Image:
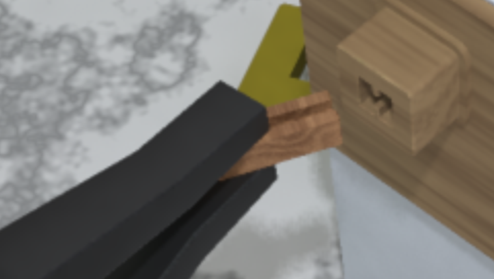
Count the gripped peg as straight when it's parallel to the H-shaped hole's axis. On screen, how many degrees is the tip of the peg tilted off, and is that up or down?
24°, down

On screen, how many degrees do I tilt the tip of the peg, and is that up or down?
24°, up

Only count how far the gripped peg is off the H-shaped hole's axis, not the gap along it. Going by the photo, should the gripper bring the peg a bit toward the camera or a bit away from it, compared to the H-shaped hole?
A bit toward the camera, 1.8 mm.

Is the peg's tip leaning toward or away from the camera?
It's leaning toward the camera.

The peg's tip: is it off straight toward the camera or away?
Toward, by 16°.

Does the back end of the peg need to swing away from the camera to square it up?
No

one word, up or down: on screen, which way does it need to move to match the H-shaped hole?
down
